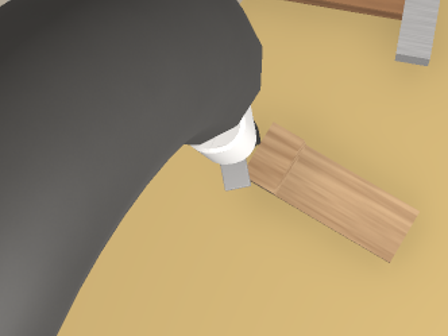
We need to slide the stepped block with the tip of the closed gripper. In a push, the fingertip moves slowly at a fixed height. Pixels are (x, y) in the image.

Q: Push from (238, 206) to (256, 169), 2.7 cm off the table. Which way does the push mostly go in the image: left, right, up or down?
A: up

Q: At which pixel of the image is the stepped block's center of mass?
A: (317, 185)

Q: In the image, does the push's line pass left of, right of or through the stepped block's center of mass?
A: Left of it

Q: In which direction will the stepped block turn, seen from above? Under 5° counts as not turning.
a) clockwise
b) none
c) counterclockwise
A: a
